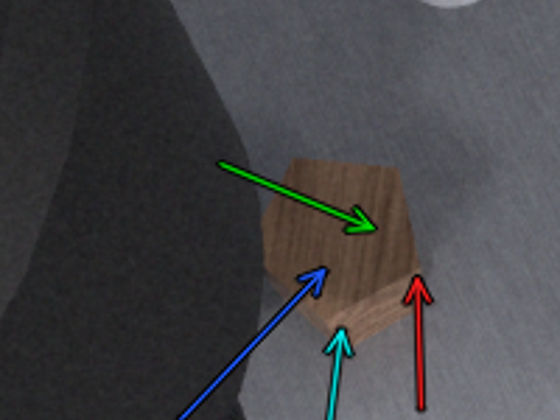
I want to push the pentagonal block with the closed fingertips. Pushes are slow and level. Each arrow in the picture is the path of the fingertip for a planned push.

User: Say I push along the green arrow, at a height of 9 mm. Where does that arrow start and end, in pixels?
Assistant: From (220, 163) to (372, 228)

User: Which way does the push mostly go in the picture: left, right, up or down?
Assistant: right

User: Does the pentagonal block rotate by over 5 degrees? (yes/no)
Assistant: yes
